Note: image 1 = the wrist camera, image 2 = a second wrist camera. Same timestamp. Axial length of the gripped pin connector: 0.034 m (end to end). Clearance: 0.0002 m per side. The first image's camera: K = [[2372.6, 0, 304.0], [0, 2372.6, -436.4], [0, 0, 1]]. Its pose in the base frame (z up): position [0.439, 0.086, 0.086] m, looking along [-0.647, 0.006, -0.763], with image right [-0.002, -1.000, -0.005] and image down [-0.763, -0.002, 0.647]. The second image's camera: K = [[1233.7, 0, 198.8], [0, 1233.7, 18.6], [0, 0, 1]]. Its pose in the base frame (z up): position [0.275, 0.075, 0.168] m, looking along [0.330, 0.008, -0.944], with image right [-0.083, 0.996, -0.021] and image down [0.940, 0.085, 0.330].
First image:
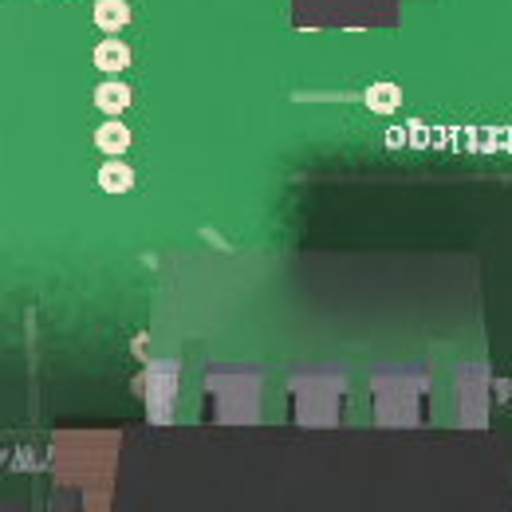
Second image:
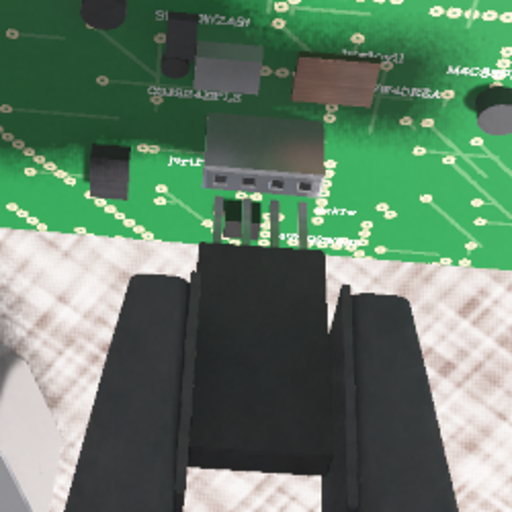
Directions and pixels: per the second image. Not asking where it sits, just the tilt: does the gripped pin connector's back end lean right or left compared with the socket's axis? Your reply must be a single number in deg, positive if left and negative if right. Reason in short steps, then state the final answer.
Leading end at [260, 201]
30 mm back along its center line: [259, 424]
If it were straight, that would be at [255, 424]
The difference has a component of 4.4 px right
At about 9.3 px/mm, that's 4.4 / 9.3 = 0.5 mm
Its back end leans asin(0.5 / 30) = 1° that way, so its leading end points left
Answer: -1
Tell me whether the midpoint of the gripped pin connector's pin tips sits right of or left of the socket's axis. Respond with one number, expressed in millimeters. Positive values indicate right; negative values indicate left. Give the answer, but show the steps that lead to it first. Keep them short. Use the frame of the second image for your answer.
Leading end at [260, 201], socket at [262, 184]
Gap along the axis ≈ 0.2 mm
Pushed straight in, it lands at [260, 200]
Its miss has a component of 2.2 px left
Scale that way ≈ 8.05 px/mm
Offset = 2.2 / 8.05 = 0.3 mm
Answer: -0.3
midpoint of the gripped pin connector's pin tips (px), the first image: [317, 350]
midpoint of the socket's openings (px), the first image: [317, 411]
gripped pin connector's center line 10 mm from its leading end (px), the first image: [313, 501]
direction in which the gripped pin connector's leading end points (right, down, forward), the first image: [0.02, -0.27, 0.96]
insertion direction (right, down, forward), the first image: [0.01, -0.27, 0.96]
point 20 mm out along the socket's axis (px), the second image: [260, 325]
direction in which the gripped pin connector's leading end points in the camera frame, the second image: [0.04, -0.69, 0.72]
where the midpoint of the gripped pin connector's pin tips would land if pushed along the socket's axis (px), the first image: [317, 346]
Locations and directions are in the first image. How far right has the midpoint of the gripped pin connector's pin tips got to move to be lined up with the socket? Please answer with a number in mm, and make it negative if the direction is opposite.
0.0
